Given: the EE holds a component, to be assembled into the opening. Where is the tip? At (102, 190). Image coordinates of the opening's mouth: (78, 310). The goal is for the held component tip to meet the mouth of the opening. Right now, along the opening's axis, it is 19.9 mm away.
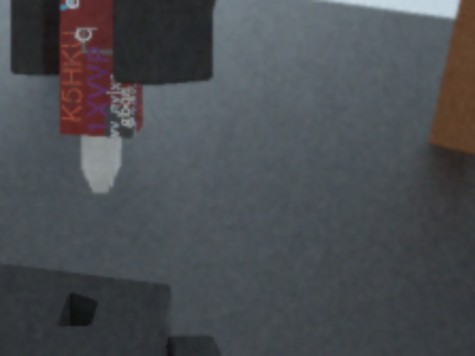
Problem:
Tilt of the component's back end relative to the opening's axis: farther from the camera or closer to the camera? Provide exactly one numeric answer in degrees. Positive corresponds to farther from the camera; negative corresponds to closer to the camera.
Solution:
15
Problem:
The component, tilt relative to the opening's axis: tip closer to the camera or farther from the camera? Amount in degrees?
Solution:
15° closer
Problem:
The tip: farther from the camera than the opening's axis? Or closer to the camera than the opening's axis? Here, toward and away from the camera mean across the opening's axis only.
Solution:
farther
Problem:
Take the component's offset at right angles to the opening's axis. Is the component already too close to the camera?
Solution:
No
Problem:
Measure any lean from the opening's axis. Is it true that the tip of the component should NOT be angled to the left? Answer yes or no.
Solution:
yes
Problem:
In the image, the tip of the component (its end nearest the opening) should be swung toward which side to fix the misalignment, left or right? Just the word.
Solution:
right
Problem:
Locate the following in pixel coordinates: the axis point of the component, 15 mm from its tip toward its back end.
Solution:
(102, 92)
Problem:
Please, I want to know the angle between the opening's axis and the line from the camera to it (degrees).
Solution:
52
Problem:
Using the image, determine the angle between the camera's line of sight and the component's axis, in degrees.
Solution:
76
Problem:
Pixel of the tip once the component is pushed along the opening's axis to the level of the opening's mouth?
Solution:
(108, 301)
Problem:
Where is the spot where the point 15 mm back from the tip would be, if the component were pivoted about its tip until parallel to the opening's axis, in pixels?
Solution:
(97, 98)
